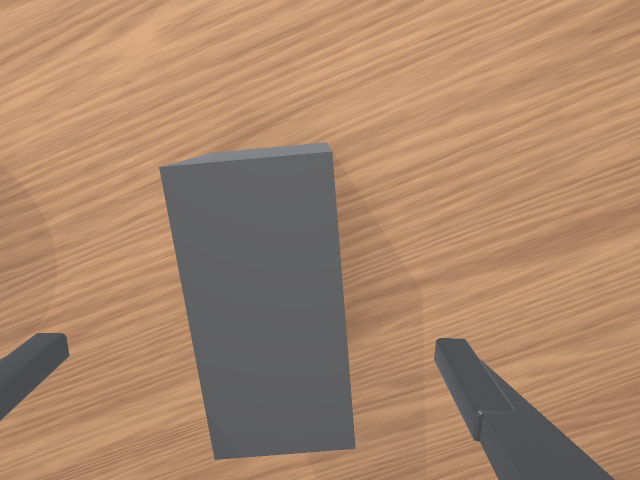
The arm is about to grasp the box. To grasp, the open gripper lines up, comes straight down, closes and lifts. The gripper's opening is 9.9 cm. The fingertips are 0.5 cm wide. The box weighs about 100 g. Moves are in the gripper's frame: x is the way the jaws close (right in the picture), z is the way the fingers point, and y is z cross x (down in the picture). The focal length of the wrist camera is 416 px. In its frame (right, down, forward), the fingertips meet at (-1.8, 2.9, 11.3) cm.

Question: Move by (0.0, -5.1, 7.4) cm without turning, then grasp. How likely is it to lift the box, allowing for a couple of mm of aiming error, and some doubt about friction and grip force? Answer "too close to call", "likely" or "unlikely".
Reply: unlikely

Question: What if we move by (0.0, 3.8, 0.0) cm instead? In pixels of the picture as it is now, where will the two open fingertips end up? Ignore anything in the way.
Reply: (87, 460) and (422, 464)

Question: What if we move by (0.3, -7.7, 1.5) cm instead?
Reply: (70, 45) and (455, 53)

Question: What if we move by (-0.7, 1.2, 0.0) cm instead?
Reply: (51, 383) and (407, 387)

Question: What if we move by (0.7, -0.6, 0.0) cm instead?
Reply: (92, 326) and (462, 330)

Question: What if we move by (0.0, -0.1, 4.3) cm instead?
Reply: (136, 283) and (402, 287)

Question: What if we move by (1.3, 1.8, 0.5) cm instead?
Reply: (134, 389) and (469, 393)
